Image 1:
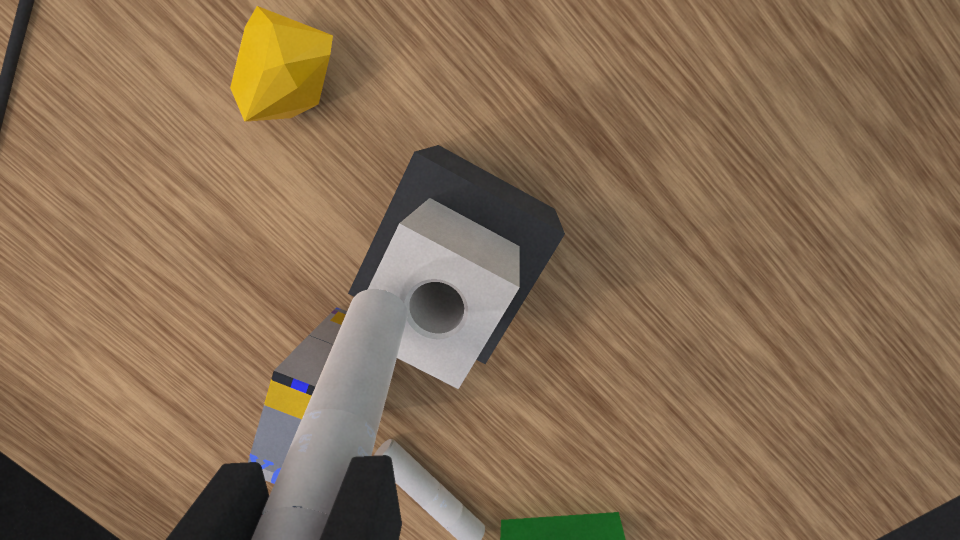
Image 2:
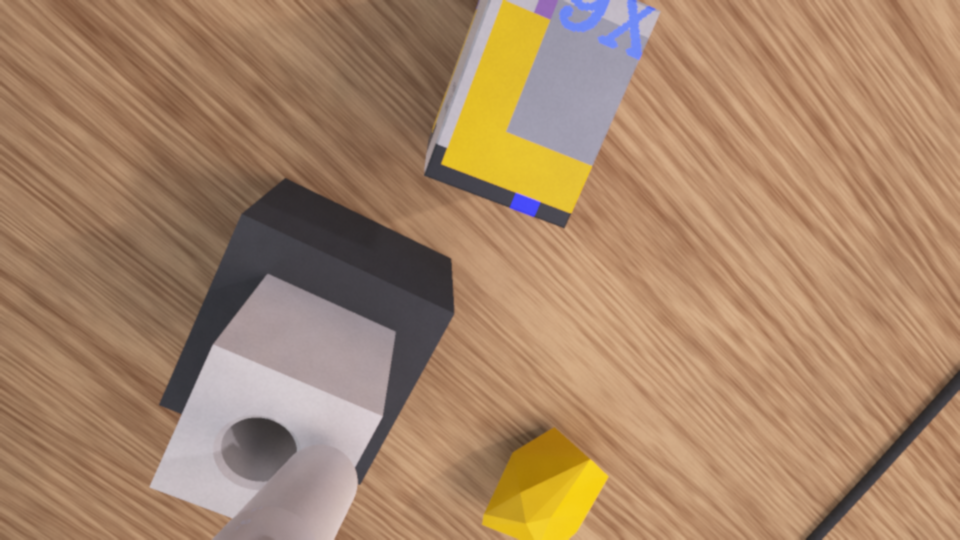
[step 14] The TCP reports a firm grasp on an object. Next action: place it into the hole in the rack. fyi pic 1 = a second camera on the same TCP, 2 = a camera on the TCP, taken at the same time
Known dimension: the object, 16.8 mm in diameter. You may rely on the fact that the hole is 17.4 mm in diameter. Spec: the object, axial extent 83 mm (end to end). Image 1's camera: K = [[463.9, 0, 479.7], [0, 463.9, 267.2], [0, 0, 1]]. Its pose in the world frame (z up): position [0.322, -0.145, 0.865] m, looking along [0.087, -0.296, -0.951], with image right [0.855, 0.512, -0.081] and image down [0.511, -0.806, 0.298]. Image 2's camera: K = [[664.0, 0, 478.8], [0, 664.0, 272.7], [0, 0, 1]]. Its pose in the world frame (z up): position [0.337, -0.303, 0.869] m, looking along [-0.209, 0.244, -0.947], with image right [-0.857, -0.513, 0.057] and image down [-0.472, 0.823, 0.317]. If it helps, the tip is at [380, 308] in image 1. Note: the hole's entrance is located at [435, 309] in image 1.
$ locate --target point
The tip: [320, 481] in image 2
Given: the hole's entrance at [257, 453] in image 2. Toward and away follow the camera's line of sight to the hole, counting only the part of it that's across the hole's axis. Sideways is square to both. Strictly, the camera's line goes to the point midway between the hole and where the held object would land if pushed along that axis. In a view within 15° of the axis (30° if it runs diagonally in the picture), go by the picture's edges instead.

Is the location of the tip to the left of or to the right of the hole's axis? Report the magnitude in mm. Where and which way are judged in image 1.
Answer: 14.6 mm left
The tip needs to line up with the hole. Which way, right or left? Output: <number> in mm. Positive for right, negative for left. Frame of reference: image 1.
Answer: 14.6
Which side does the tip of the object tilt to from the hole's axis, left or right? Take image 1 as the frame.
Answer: Left
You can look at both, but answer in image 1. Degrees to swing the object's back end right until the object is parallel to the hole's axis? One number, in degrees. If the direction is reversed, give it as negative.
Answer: -11
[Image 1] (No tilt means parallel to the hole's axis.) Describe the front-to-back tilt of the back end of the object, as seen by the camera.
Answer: Leaning away from the camera
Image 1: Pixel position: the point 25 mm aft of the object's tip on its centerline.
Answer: [357, 374]
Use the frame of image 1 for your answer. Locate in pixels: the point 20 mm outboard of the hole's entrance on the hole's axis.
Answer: [423, 338]
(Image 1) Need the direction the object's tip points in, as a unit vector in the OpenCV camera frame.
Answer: [0.05, -0.59, 0.80]
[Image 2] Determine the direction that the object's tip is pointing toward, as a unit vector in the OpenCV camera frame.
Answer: [-0.03, 0.01, 1.00]
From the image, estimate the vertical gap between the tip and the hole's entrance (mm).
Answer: 7.3
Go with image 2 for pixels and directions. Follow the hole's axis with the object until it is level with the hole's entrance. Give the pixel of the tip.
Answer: [325, 461]
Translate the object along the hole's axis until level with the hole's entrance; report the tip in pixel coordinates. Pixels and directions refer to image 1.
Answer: [386, 299]
